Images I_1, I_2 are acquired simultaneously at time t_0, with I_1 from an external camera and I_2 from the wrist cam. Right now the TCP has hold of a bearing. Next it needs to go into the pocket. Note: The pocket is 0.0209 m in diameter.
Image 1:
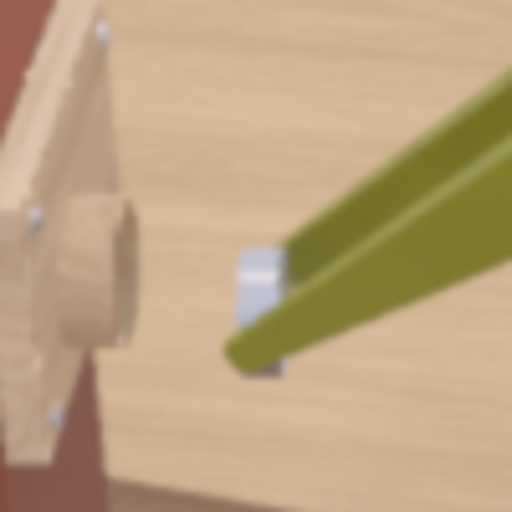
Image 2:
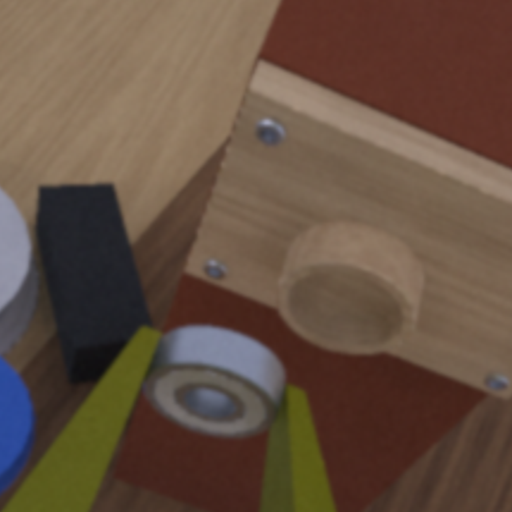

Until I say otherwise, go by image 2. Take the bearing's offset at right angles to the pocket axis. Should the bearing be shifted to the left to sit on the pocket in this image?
No
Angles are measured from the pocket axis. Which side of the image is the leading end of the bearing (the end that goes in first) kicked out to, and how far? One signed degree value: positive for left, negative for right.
3°
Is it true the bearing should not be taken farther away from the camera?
No
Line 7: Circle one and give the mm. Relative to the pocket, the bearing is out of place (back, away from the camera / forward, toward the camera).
Forward, toward the camera, 6.6 mm
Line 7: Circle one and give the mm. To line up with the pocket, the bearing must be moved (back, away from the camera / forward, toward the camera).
Back, away from the camera, 6.6 mm
